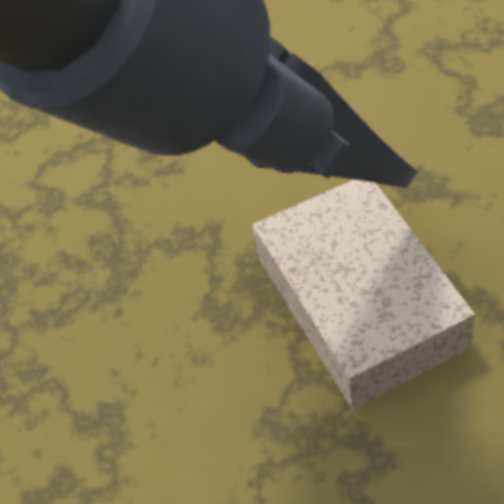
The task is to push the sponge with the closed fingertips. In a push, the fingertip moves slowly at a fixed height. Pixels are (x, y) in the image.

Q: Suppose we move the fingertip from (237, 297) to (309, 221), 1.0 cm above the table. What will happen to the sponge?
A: It slides, and turns clockwise by about 25° (seen from above).
